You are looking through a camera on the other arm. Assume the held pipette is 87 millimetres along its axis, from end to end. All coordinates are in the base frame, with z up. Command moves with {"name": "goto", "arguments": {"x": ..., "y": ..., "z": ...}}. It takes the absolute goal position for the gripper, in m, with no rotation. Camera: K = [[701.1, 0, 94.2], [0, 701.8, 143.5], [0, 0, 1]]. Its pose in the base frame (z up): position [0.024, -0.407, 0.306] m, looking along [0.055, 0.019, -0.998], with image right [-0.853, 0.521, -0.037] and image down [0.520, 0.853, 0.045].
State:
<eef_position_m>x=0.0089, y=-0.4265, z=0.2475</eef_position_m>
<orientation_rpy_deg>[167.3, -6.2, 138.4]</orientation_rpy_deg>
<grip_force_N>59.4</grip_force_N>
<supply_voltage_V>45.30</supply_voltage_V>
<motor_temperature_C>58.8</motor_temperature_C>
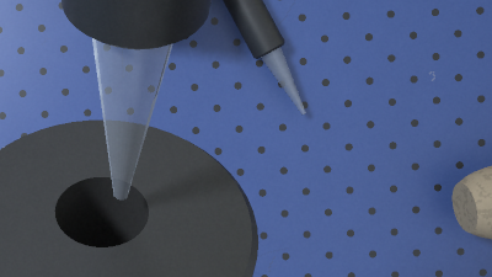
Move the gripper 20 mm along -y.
{"name": "goto", "arguments": {"x": 0.0089, "y": -0.4465, "z": 0.2475}}

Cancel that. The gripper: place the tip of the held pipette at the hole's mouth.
{"name": "goto", "arguments": {"x": 0.0124, "y": -0.4257, "z": 0.2448}}
